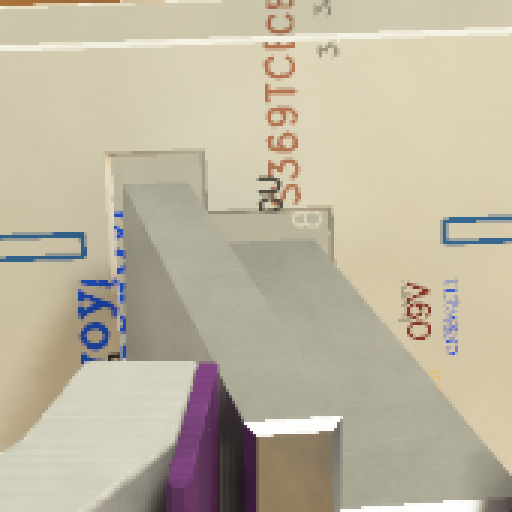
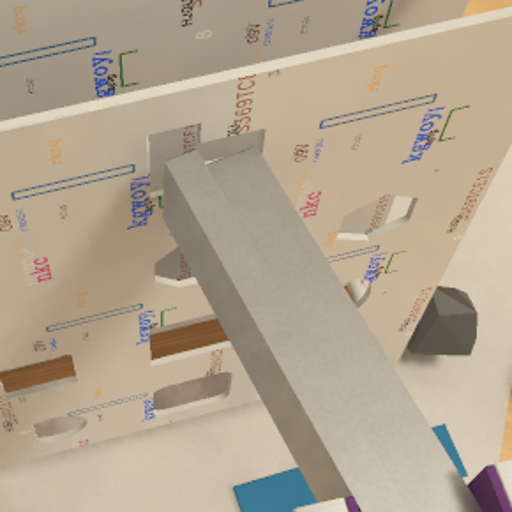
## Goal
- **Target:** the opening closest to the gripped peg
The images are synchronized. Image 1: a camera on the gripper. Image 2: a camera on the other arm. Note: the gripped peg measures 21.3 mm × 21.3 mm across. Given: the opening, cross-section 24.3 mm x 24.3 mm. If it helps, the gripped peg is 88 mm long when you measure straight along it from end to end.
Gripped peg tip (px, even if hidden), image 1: x=219, y=271
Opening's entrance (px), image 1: x=222, y=258
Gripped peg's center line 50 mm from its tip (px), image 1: x=298, y=402
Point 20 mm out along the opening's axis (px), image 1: x=217, y=304
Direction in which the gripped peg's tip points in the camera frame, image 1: [-0.21, -0.19, 0.96]
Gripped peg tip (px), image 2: x=208, y=170
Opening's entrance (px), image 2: x=206, y=156
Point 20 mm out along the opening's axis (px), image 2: x=234, y=236
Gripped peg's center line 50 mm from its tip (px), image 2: x=325, y=371
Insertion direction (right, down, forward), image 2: [-0.25, -0.85, 0.45]
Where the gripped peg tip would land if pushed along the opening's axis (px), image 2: x=204, y=159
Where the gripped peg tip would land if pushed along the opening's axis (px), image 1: x=220, y=265
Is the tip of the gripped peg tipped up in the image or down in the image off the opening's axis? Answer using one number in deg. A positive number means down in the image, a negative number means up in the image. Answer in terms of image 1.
0
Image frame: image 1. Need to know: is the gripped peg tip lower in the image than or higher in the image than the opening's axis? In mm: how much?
Lower, 0.9 mm
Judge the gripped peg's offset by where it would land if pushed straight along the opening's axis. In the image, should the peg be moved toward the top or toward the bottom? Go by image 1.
Top
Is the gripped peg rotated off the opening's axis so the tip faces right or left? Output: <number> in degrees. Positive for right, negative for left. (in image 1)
-10
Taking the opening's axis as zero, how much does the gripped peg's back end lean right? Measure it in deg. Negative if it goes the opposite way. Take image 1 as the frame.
10
